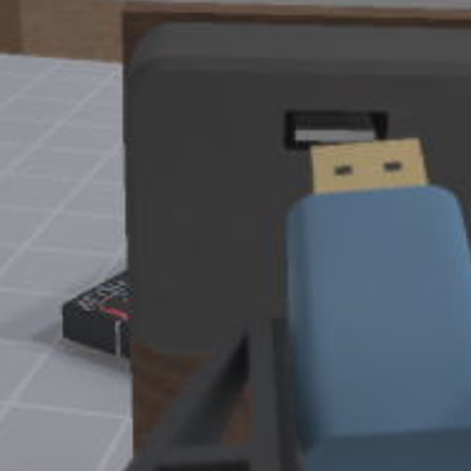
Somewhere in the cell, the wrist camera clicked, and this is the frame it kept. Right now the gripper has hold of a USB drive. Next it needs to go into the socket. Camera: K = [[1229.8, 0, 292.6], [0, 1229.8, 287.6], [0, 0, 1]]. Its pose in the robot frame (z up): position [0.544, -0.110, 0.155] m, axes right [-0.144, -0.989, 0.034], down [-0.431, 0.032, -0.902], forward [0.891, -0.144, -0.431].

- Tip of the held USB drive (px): [365, 159]
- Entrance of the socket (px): [335, 130]
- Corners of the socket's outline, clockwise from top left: [284, 109], [389, 111], [386, 151], [283, 149]
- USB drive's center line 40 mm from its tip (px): [396, 400]
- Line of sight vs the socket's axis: 19°
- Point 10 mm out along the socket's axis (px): [342, 158]
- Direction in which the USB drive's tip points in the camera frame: [-0.02, -0.60, 0.80]
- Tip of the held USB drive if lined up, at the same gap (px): [344, 166]
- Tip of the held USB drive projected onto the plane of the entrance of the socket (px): [355, 123]
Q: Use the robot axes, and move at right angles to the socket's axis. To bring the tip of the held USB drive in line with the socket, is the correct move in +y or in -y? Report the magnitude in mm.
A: +y, 2.3 mm
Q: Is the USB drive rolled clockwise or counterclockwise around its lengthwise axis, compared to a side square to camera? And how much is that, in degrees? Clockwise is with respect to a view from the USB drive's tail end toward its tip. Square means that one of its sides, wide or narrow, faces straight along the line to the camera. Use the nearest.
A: Clockwise, 4°
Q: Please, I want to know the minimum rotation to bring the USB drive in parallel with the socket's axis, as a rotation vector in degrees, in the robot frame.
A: [1, 11, 1]
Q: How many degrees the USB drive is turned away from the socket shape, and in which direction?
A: 7° counterclockwise
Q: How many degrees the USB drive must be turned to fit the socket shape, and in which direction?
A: 7° clockwise
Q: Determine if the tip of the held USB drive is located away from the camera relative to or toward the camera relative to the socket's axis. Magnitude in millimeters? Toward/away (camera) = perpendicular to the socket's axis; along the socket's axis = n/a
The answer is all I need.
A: Toward, 0.2 mm
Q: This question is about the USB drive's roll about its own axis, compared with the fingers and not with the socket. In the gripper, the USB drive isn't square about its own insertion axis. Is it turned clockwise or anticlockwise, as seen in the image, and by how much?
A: anticlockwise, 2°
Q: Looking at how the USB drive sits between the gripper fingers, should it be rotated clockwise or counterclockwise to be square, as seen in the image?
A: Clockwise
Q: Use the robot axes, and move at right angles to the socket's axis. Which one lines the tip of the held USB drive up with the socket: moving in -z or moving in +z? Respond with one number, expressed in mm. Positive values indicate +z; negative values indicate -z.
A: -0.9
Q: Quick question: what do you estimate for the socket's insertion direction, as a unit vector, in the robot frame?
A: [0.99, -0.10, 0.00]
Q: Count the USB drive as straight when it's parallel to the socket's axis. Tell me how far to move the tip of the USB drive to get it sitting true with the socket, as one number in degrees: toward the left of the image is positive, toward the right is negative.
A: 4°
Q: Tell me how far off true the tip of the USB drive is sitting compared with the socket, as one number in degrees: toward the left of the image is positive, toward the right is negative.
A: -4°
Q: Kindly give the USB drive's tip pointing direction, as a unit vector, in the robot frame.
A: [0.97, -0.12, 0.19]
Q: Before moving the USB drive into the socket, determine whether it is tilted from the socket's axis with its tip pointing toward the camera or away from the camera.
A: Toward
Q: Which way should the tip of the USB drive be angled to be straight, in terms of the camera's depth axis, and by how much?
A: Away from the camera, 10°
